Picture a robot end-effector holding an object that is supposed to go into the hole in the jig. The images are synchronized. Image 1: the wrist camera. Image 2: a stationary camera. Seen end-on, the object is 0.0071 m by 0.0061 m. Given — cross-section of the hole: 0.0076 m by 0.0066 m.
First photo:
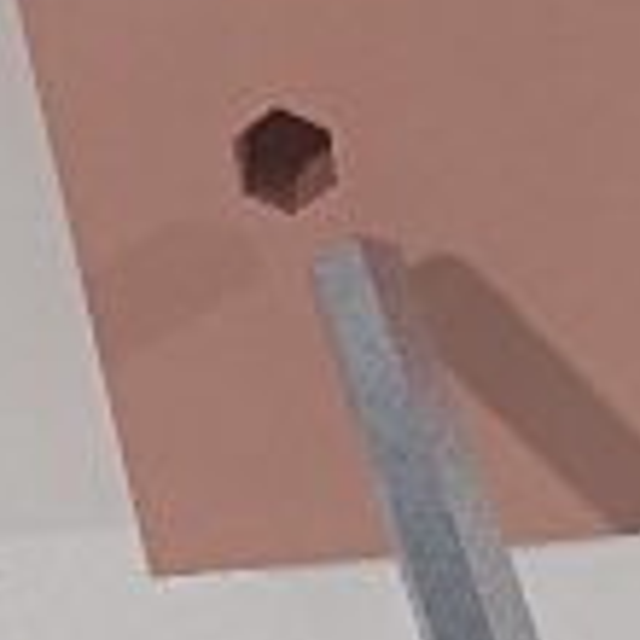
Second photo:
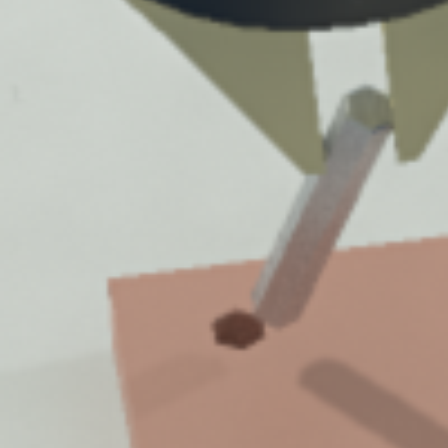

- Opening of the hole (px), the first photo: (285, 163)
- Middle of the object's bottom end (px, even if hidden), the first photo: (354, 268)
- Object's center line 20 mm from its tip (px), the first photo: (429, 491)
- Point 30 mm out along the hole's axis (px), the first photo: (271, 366)
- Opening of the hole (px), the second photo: (239, 328)
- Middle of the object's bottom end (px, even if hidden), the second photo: (274, 307)
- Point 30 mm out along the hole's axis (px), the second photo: (230, 157)
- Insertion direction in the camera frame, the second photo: [0.02, 0.74, 0.68]
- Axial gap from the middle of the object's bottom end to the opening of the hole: 7.5 mm
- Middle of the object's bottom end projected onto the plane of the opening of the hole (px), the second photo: (276, 349)
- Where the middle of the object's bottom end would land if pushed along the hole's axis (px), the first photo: (355, 222)
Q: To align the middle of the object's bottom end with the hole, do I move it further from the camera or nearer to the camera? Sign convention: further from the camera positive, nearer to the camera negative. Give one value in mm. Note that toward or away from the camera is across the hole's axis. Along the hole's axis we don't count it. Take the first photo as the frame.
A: -3.8
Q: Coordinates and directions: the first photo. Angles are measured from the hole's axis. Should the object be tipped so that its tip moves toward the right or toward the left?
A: Its tip should move toward the right.
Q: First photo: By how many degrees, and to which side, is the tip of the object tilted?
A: 15° to the left
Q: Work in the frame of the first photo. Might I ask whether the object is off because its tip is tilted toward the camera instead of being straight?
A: Yes
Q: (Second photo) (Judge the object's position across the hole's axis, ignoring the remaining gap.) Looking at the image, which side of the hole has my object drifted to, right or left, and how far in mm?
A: Right, 4.7 mm
